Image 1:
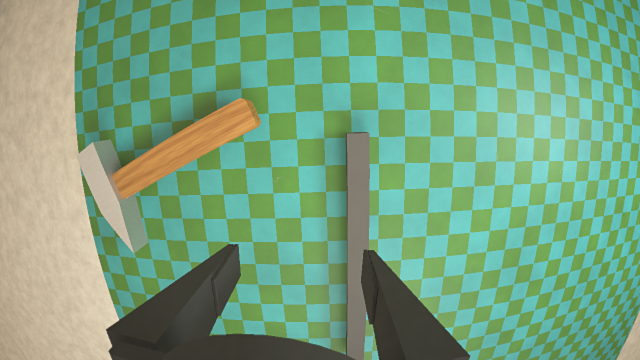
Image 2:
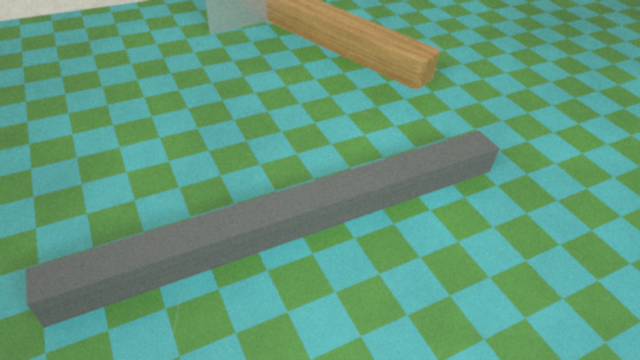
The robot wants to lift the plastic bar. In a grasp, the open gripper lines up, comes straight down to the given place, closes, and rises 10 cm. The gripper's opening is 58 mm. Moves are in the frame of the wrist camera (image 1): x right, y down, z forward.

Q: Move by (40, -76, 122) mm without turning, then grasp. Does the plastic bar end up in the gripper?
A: Yes

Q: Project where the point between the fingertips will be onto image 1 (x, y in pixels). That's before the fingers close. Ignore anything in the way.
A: (355, 136)
